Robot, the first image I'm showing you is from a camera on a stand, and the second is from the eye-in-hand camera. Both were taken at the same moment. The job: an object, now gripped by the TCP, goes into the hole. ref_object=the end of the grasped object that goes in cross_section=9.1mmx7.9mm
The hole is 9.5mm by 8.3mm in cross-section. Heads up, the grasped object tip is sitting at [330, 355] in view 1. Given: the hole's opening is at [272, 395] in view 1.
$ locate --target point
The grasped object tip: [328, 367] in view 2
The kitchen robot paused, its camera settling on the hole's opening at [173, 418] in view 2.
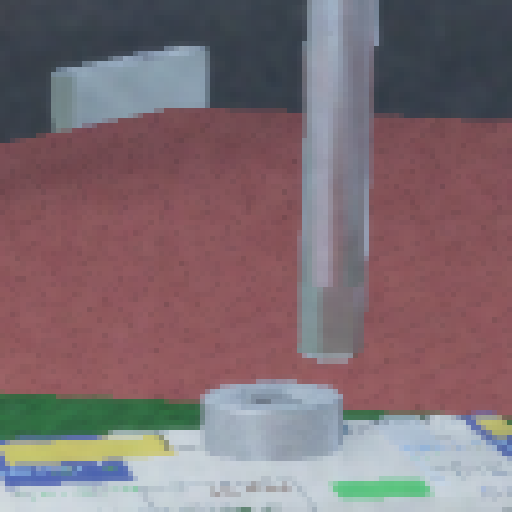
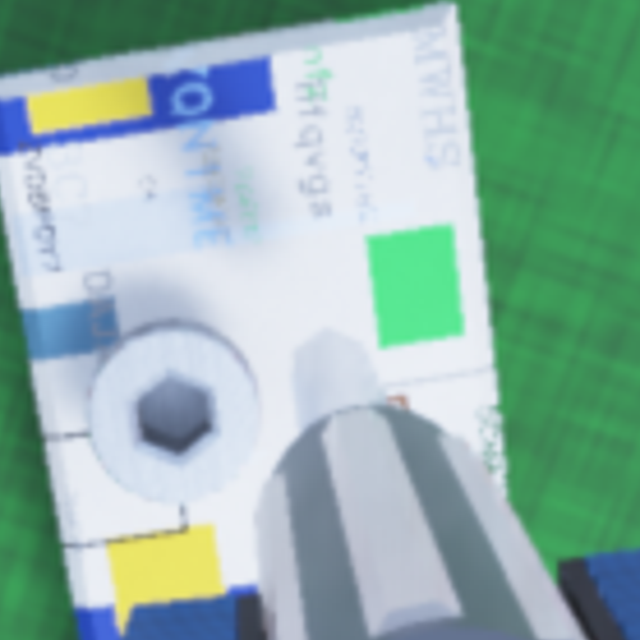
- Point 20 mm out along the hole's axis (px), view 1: [272, 254]
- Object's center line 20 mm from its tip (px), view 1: [335, 205]
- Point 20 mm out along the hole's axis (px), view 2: [170, 454]
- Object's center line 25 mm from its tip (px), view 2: [339, 404]
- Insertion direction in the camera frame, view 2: [0.01, -0.38, 0.92]
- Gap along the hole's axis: 8.9 mm
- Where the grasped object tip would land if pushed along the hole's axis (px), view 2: [325, 353]
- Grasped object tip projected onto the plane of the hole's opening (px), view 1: [330, 420]
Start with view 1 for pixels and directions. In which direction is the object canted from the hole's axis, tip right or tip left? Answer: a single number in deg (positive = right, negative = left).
-1
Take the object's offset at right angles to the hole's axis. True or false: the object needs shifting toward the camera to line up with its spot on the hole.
False
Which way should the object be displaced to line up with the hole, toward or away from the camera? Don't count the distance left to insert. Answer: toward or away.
away
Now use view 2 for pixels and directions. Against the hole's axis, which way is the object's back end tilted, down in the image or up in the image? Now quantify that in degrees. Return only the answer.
1 degree up
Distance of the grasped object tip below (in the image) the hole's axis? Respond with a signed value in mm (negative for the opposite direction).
-7.4
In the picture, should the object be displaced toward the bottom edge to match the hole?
Yes
